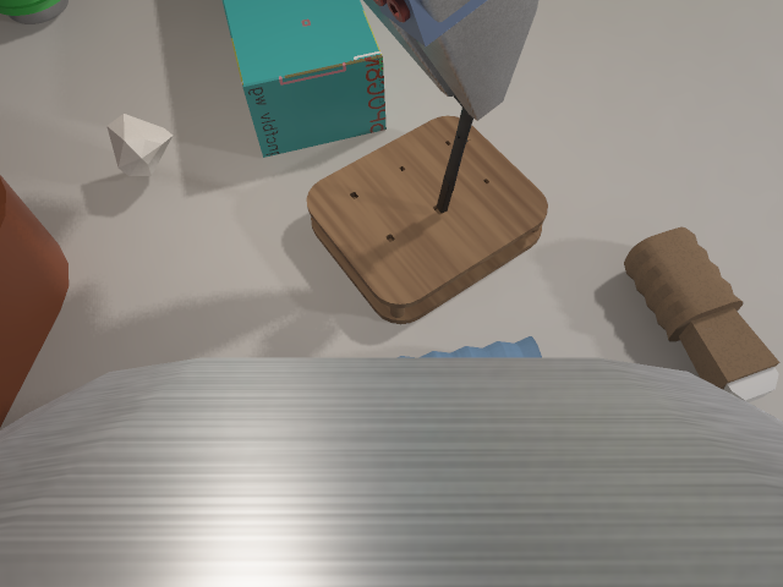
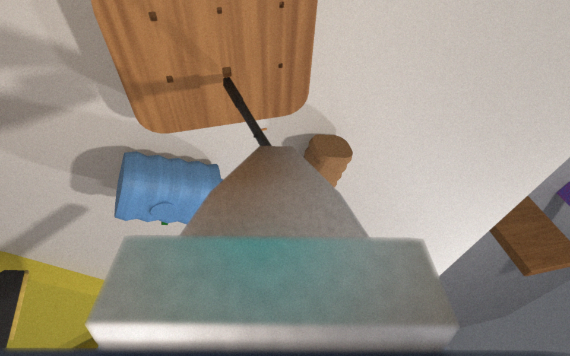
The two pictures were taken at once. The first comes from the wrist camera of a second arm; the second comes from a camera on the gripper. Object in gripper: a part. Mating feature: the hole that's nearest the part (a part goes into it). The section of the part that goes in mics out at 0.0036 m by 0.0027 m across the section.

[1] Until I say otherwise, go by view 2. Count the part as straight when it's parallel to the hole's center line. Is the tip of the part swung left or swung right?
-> It's swung left.

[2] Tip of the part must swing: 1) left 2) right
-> 2

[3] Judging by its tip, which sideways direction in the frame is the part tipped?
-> Left

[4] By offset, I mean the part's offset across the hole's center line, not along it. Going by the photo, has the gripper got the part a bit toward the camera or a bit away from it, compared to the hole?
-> A bit away from the camera, 2.0 mm.

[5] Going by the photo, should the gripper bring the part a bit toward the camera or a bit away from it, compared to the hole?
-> A bit toward the camera, 2.0 mm.

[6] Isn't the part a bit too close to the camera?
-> No

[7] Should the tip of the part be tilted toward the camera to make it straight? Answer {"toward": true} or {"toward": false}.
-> {"toward": false}

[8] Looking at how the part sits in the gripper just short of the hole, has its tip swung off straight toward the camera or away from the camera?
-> Its tip has swung 2° toward the camera.

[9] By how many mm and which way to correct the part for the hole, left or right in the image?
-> 1.0 mm right

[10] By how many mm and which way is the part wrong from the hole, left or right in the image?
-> 1.0 mm left
